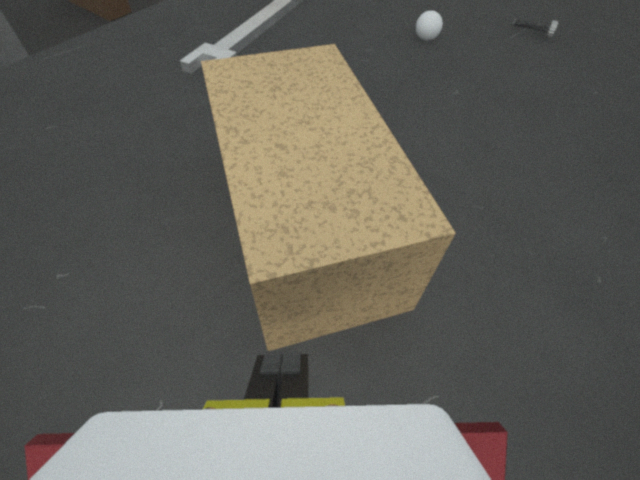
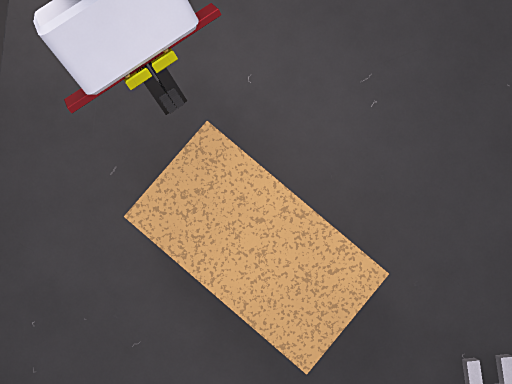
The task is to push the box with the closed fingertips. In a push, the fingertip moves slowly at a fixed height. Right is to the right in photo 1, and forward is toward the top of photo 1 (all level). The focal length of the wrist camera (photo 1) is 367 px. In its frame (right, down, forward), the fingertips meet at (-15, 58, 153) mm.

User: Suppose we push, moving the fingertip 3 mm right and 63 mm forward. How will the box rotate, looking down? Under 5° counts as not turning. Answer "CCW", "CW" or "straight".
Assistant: straight
